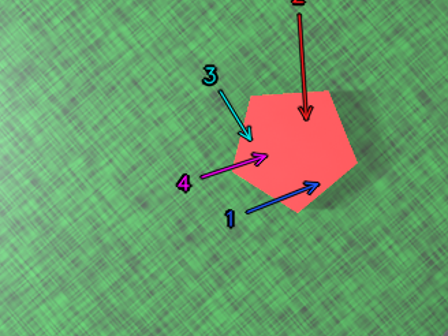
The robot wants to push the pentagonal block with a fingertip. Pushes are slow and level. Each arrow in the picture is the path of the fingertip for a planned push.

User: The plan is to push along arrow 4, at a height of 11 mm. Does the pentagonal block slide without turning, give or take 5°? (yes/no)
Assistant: yes
